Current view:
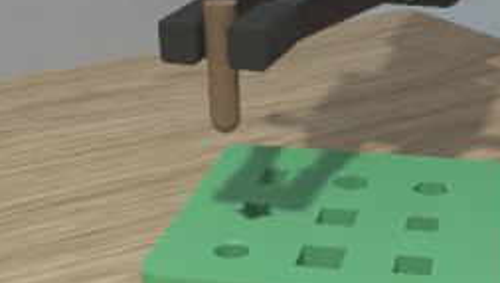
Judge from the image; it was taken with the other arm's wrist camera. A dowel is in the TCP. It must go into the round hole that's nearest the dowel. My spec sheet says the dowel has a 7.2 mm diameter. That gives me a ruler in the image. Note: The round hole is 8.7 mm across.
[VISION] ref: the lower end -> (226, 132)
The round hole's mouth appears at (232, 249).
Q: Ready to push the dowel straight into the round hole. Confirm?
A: Yes. It's lined up and straight, so slide it straight in.
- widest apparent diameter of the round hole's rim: 34 px
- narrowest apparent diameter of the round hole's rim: 15 px
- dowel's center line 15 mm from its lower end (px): (223, 69)
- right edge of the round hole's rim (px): (249, 248)
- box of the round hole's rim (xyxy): [215, 241, 249, 256]
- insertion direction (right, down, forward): [0.01, 0.83, 0.55]
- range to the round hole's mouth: 24.3 cm
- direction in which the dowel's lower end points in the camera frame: [0.02, 0.83, 0.55]
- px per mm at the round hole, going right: 3.9
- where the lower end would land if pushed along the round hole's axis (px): (231, 248)
